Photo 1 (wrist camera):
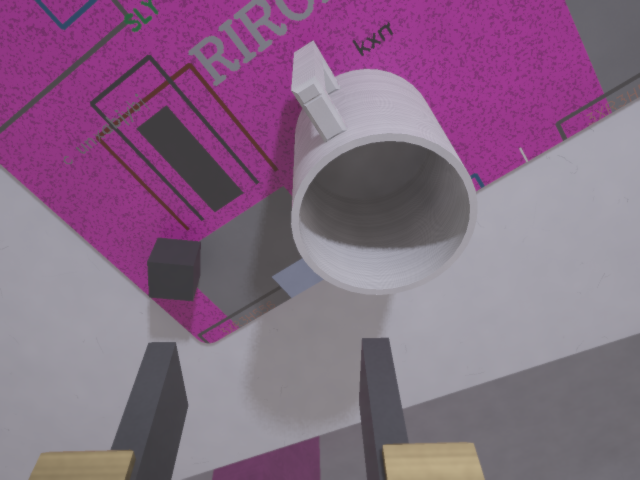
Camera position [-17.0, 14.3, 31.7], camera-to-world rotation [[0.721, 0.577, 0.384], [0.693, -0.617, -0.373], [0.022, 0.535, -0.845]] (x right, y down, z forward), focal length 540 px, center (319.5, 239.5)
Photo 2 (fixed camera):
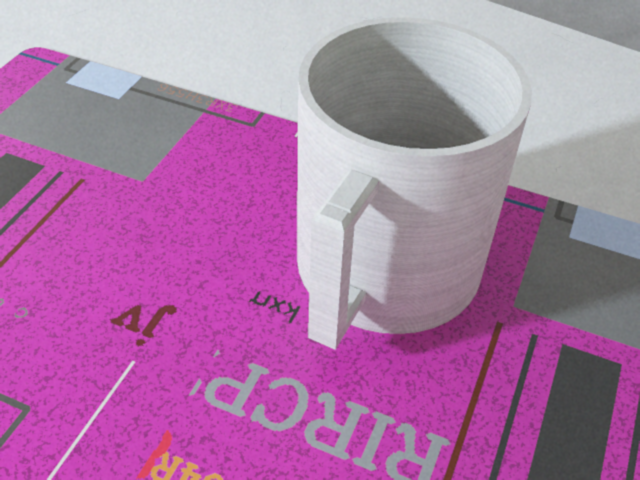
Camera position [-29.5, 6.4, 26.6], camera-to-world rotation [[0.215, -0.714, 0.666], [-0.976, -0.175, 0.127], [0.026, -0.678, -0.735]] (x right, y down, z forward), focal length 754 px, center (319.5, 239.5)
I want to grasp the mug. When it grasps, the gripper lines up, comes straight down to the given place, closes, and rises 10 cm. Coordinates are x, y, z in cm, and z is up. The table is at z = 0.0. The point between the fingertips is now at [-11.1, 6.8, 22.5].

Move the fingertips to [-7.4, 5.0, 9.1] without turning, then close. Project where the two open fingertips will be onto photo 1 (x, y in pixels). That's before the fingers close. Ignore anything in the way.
[276, 225] and [362, 224]

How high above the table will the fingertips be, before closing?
9.1 cm

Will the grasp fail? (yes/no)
no

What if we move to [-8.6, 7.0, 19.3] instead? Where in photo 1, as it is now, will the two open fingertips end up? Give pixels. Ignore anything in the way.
[274, 331] and [411, 329]

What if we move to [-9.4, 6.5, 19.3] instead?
[244, 326] and [382, 323]
